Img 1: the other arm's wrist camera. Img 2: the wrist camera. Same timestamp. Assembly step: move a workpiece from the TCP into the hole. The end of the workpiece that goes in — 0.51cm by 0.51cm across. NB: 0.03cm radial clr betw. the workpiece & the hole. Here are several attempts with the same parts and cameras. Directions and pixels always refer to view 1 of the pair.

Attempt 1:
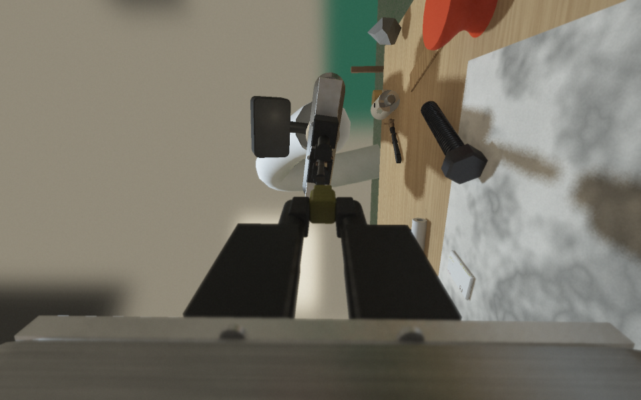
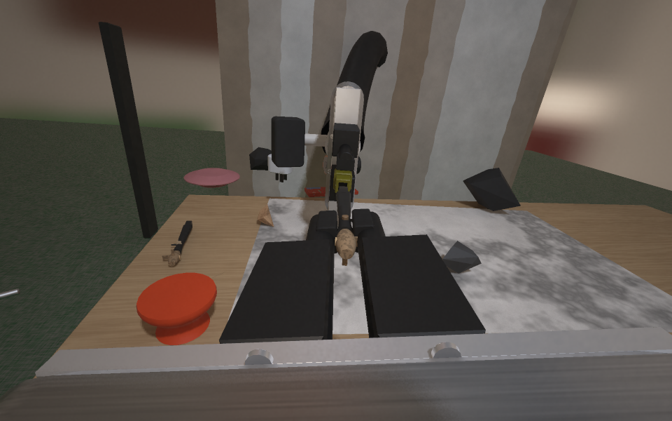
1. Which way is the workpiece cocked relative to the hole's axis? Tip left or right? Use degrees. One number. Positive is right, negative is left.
0
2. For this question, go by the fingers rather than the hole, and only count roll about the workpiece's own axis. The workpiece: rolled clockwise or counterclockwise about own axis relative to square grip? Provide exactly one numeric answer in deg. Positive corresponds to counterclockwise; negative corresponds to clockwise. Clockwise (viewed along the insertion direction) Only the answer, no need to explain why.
-6
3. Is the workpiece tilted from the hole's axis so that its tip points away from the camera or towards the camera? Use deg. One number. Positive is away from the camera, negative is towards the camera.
0
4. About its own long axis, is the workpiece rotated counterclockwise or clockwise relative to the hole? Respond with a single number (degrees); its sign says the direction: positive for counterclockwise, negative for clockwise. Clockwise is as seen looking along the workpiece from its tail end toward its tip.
+2
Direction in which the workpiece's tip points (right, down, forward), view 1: [-0.01, 0.39, -0.92]

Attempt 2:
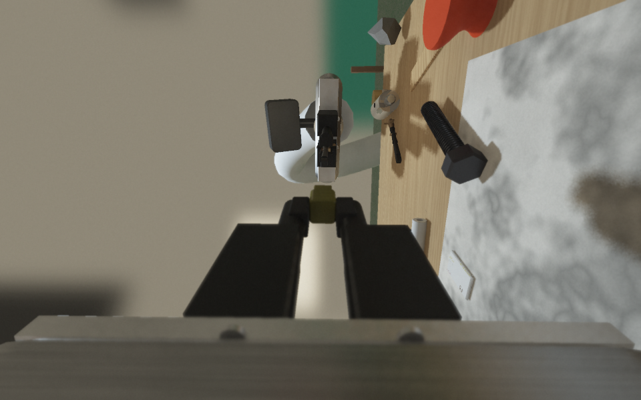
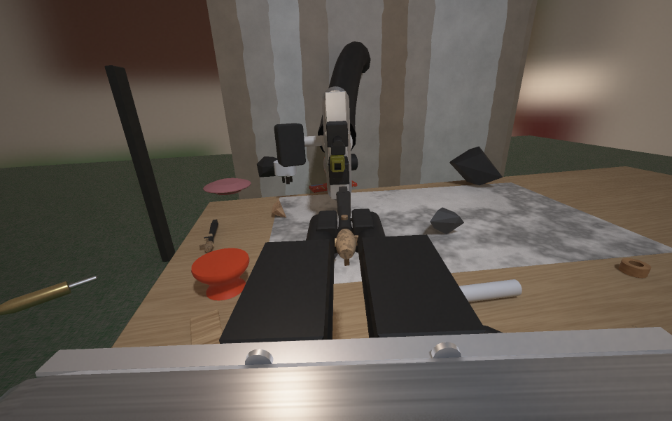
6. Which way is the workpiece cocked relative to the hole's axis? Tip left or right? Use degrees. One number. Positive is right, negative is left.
-2
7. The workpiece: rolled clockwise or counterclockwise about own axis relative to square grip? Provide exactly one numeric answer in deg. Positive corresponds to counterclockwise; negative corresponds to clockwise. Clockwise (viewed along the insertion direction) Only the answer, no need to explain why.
0
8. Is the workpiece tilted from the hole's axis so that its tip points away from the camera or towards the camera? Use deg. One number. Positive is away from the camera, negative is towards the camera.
+1
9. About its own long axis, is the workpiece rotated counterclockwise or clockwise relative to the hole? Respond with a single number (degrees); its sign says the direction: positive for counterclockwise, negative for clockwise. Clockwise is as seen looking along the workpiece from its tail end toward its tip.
+1
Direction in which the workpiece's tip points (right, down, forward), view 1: [-0.05, 0.41, -0.91]
